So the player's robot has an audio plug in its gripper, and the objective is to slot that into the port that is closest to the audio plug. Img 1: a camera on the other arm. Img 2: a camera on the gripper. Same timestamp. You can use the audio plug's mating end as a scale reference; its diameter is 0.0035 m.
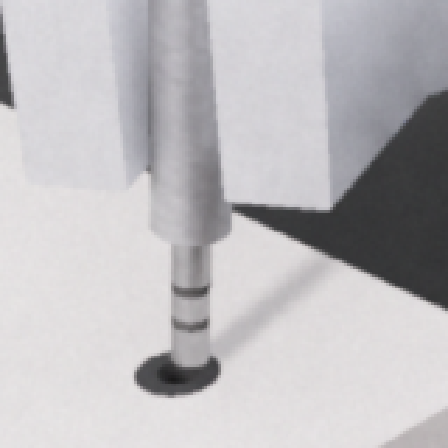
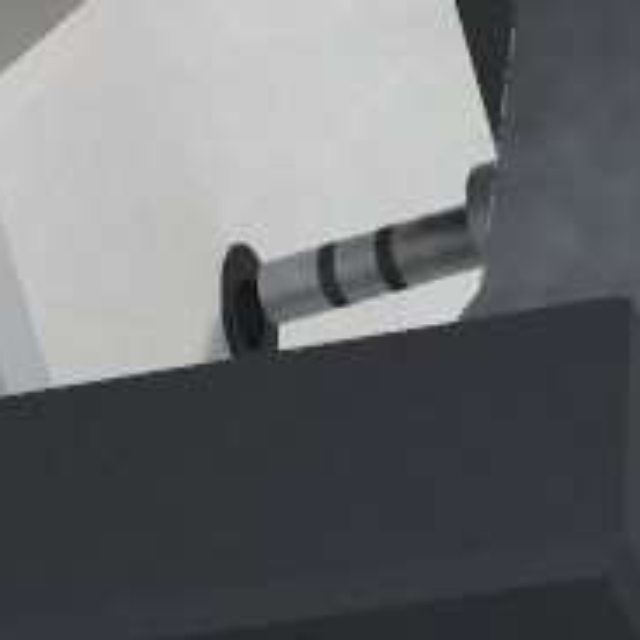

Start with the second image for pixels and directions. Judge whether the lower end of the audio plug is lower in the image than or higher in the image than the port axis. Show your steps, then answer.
Tip at (264, 295), port at (249, 315)
Gap along the axis ≈ 1.4 mm
Pushed straight in, it lands at (240, 300)
Its miss has a component of 15.9 px up in the image
Scale that way ≈ 18.43 px/mm
Offset = 15.9 / 18.43 = 0.9 mm
Final answer: Higher
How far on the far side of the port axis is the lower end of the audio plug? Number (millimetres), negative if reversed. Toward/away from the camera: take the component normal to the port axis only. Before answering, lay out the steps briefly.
The second image: tip at (264, 295), port at (249, 315)
The first image: tip at (189, 361), port at (177, 373)
Let g be the gap along the axis, d the offset away from the second image's camera, and s the offset downward in the second image
s ≈ -0.9 mm
In the second image it looks 1.0 mm out along the axis: 0.93 g + 0.36 d = 1.0
In the first image it looks 1.2 mm across the axis (right is positive): -0.96 d - 0.27 s = 1.2
Solving: g = 1.5 mm, d = -1.0 mm
Final answer: -1.0
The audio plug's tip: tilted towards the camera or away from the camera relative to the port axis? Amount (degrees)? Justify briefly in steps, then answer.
Tip at (264, 295)
10 mm back along its center line: (427, 248)
If it were straight, that would be at (435, 260)
The difference has a component of 4.8 px towards the camera
At about 5.43 px/mm, that's 4.8 / 5.43 = 0.9 mm
Its rear end leans asin(0.9 / 10) = 5° that way, so its tip points away from the camera
Final answer: Away, 5 degrees
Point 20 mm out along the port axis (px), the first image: (153, 173)
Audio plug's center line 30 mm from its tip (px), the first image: (192, 53)
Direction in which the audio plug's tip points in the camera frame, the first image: [-0.06, 0.79, 0.61]
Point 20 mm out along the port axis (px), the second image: (592, 245)
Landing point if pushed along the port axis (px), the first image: (191, 374)
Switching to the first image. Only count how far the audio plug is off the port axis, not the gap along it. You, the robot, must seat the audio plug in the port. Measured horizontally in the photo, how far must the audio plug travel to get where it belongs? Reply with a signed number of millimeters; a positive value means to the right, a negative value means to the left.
-1.2 mm
